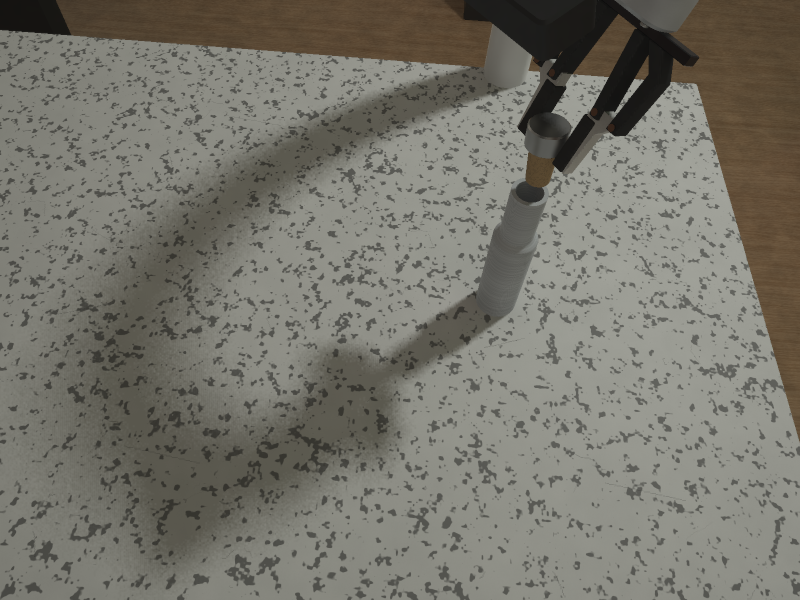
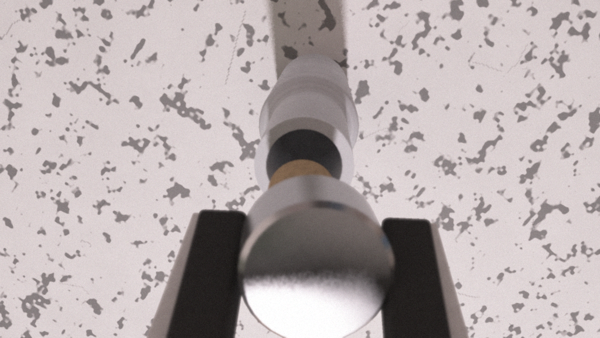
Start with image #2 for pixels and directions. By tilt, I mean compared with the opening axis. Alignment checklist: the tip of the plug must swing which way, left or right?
right
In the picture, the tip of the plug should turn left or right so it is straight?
right
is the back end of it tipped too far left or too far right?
right
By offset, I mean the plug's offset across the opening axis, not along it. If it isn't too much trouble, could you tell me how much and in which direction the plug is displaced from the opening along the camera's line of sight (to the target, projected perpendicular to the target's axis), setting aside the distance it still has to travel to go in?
3.5 mm away from the camera
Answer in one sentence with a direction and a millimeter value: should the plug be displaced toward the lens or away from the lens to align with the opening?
It should be displaced 3.5 mm toward the lens.
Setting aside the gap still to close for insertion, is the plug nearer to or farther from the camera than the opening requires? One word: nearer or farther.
farther
